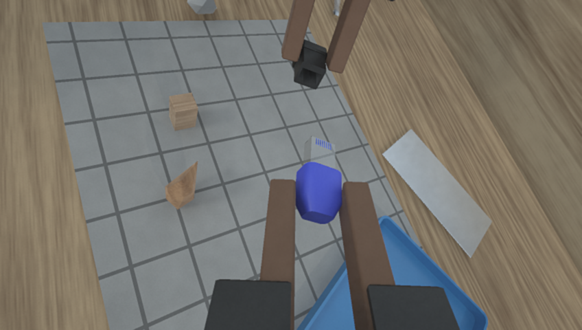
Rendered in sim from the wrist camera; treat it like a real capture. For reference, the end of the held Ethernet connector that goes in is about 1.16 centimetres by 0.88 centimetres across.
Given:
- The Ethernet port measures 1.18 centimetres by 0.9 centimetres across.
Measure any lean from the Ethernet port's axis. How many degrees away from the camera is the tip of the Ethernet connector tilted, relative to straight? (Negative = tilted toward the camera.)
-7°
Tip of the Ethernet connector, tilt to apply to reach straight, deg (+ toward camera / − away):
-7°
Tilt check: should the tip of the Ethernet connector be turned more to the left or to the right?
left
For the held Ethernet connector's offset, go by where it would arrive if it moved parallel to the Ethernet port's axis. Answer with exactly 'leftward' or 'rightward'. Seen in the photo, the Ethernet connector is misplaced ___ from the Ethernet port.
rightward
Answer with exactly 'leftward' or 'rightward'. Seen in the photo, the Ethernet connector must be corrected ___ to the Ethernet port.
leftward
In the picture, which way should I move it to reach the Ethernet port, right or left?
left
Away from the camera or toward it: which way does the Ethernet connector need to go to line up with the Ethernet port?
away
